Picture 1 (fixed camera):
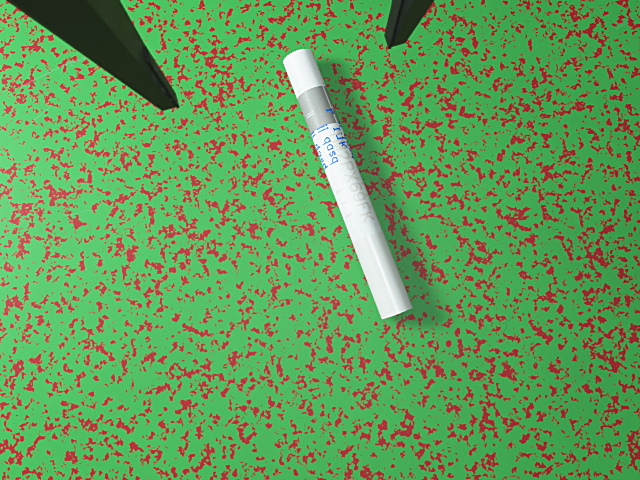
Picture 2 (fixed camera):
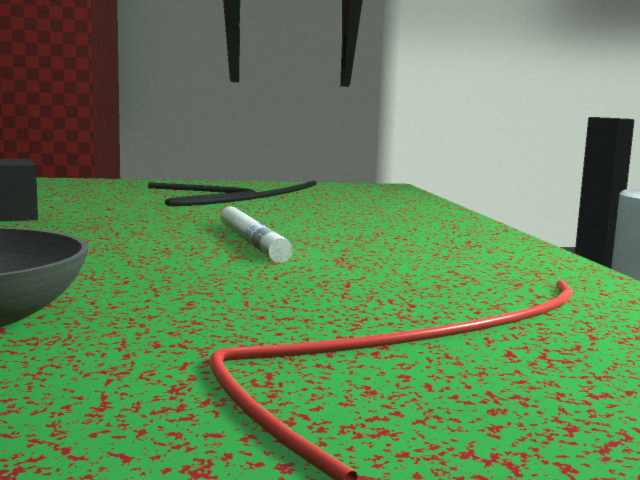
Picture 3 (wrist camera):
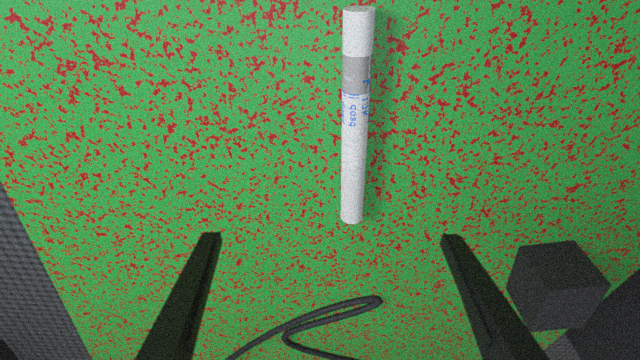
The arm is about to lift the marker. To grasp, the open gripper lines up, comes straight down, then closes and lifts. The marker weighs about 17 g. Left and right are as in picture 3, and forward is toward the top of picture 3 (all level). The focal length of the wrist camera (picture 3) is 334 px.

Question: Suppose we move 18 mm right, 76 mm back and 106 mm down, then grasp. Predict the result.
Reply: It's held firmly, and lifts cleanly.

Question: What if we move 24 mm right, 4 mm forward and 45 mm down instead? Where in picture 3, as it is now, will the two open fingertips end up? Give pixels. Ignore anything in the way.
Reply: [299, 149] and [465, 153]
